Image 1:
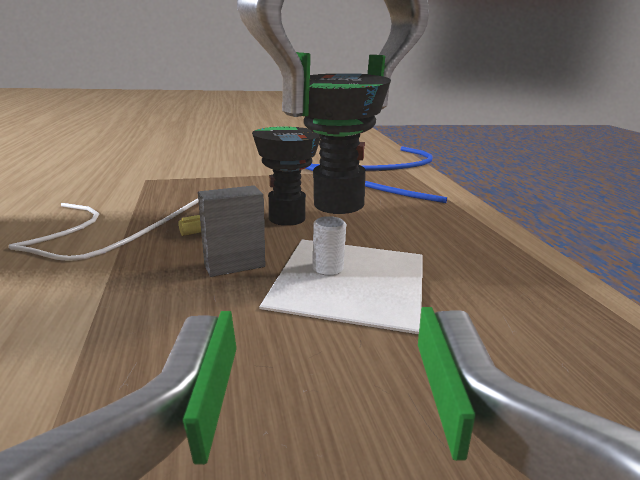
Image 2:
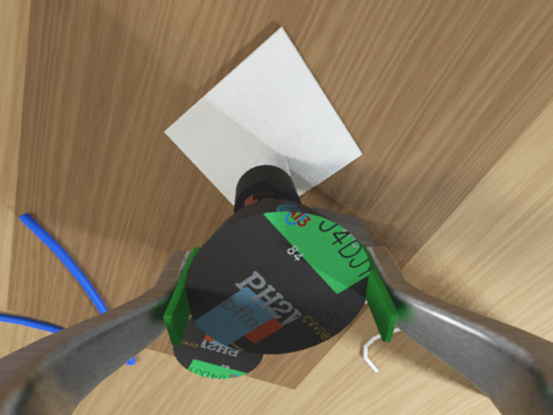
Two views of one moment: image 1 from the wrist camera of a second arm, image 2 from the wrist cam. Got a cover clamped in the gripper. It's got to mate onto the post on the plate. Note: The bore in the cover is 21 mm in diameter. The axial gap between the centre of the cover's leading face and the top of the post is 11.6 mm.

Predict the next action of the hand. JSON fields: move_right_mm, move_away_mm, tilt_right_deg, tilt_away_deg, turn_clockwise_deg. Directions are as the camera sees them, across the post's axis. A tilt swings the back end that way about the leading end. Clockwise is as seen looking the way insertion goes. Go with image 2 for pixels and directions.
{"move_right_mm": 4.8, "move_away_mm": 2.3, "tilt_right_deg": -4, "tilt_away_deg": 1, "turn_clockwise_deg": 0}
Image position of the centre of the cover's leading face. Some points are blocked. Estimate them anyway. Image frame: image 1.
[339, 203]
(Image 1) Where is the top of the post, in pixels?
[330, 221]
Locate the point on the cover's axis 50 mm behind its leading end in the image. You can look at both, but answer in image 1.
[339, 122]
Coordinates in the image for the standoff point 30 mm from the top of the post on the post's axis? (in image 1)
[332, 175]
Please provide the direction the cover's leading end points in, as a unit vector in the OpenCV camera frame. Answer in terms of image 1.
[0.02, 0.88, 0.48]
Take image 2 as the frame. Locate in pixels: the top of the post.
[274, 188]
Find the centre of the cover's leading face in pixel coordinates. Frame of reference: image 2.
[265, 193]
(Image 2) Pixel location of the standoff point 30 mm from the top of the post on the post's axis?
[275, 213]
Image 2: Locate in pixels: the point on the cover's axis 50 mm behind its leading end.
[273, 248]
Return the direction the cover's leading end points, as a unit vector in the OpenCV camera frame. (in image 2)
[-0.09, -0.45, 0.89]
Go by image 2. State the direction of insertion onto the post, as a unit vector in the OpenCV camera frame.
[-0.02, -0.46, 0.89]
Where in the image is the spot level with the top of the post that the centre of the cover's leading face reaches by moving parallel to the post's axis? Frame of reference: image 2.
[265, 184]
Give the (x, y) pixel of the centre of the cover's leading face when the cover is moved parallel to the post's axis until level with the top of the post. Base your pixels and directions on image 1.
[338, 221]
